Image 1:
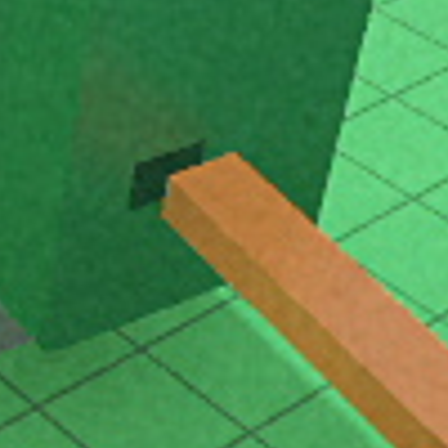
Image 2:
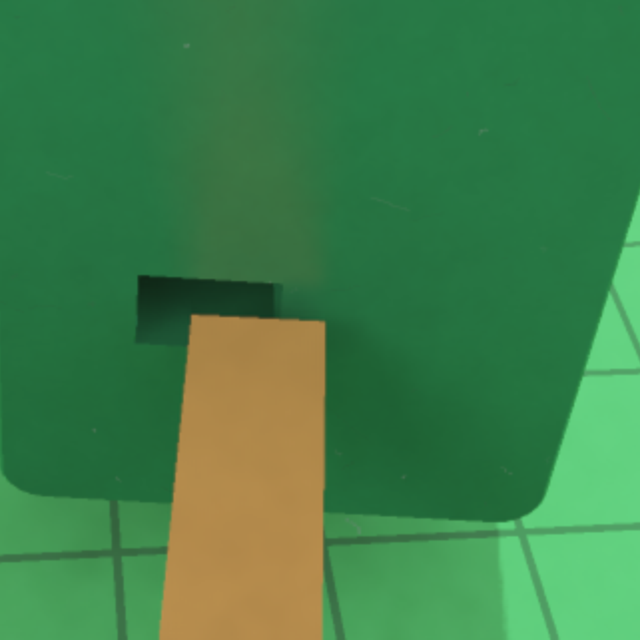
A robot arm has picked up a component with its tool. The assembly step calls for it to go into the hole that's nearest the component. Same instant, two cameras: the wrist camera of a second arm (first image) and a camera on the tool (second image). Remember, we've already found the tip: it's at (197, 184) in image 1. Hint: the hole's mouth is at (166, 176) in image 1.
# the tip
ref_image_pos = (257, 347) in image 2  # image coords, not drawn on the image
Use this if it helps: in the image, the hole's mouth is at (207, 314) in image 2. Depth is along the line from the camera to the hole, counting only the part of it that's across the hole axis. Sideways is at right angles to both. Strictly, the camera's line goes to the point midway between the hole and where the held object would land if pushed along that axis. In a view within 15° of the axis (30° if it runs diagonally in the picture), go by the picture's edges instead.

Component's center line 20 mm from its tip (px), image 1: (300, 281)
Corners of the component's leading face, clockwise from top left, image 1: (167, 176), (234, 152), (226, 192), (161, 216)
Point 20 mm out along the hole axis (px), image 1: (273, 267)
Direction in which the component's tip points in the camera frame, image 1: [-0.45, -0.56, 0.69]
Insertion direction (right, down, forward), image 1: [-0.49, -0.52, 0.70]
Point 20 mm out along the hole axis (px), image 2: (201, 529)
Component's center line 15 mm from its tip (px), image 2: (248, 511)
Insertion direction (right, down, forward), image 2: [0.02, -0.60, 0.80]
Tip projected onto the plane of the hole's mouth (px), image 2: (257, 331)
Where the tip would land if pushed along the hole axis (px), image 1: (189, 177)
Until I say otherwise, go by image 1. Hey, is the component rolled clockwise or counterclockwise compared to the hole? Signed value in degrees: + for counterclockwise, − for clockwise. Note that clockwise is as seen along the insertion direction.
3.7
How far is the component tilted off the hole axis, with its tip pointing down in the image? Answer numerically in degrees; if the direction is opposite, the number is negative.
-3.2
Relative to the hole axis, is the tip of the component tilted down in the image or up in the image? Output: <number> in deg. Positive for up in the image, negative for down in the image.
3.2
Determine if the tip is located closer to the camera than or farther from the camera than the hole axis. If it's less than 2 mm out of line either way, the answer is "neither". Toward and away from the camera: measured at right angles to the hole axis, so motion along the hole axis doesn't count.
Farther
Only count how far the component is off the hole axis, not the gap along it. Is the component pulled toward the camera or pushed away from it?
pushed
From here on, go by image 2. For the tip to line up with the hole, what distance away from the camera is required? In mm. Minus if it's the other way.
-1.8
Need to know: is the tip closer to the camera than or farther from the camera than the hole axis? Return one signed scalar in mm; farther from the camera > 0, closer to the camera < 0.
1.8
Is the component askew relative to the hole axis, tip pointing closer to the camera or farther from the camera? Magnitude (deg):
1.9° closer
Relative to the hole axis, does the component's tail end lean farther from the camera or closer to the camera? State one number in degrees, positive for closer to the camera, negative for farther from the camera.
-1.9
